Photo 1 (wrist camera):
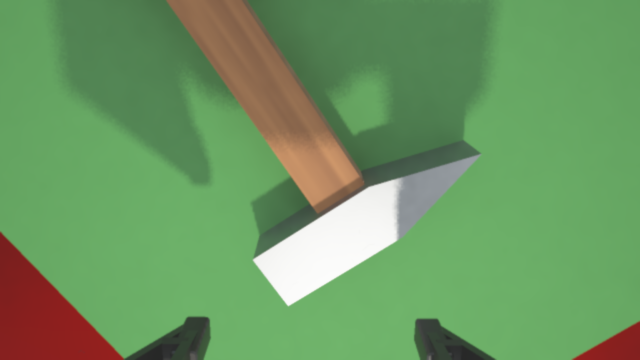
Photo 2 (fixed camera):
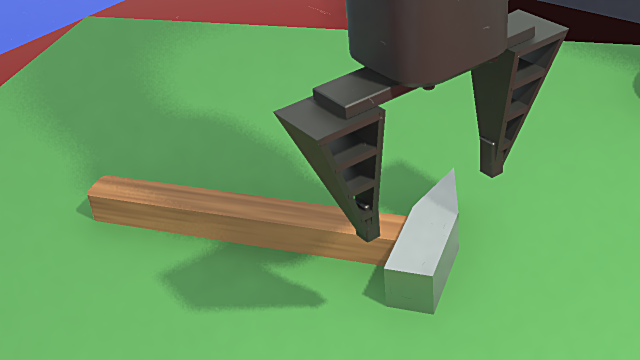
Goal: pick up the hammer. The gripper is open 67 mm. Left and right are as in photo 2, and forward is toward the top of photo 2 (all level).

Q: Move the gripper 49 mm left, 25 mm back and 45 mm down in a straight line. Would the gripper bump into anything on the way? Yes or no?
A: Yes
